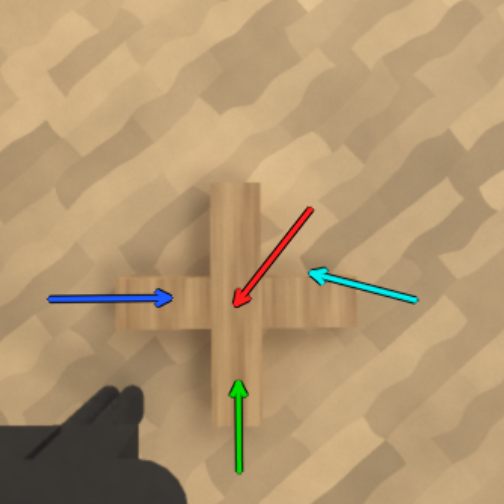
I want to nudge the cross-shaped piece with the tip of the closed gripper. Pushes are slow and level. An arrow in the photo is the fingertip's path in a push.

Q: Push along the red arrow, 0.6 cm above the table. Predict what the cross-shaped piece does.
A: It slides along with almost no turn.

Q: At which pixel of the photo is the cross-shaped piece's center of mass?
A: (237, 301)

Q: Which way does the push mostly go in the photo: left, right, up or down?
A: down
